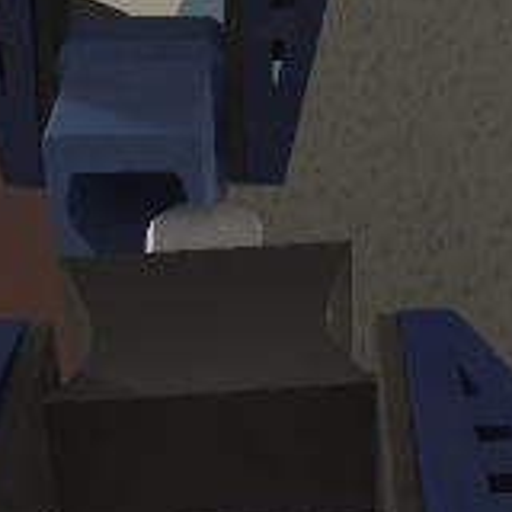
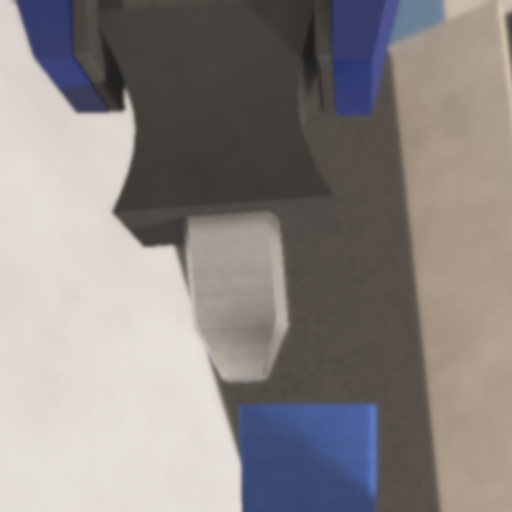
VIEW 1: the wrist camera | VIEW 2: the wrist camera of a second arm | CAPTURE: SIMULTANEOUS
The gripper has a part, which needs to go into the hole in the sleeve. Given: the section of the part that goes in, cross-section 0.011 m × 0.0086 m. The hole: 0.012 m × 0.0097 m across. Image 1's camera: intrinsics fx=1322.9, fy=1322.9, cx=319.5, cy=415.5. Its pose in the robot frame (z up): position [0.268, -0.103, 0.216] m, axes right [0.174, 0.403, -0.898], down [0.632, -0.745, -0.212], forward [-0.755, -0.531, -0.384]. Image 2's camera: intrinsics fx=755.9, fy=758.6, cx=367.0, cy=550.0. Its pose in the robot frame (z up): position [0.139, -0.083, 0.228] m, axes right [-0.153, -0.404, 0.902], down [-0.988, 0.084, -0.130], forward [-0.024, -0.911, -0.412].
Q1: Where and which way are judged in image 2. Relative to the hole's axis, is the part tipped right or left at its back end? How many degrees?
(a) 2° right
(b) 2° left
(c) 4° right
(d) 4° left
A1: d
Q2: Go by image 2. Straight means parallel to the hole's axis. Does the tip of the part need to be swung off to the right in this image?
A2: No.
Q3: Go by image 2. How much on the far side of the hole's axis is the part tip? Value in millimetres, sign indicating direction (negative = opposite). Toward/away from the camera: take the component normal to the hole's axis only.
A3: 0
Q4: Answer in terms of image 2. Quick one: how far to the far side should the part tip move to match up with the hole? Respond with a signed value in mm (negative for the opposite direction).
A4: 0
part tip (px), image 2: [245, 378]
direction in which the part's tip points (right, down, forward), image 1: [-0.10, -0.59, 0.80]
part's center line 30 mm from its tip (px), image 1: [214, 397]
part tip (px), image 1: [204, 215]
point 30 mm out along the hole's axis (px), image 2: [310, 148]
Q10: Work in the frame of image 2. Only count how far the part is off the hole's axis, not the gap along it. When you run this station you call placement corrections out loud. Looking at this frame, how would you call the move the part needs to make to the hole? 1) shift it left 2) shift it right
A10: 2
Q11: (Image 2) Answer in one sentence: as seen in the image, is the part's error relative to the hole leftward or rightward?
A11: Its error is leftward.
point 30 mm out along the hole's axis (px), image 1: [91, 380]
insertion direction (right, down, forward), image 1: [-0.02, -0.59, 0.81]
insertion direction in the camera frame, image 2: [0.00, 1.00, 0.09]
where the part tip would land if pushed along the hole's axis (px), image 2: [246, 410]
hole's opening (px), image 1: [127, 207]
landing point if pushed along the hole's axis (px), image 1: [206, 198]
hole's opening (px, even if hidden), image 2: [312, 411]
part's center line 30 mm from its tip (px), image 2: [222, 112]
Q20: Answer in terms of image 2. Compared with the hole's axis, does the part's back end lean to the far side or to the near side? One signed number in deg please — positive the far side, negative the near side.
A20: 1
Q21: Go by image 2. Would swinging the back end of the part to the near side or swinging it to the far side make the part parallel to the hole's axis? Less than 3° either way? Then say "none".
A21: none
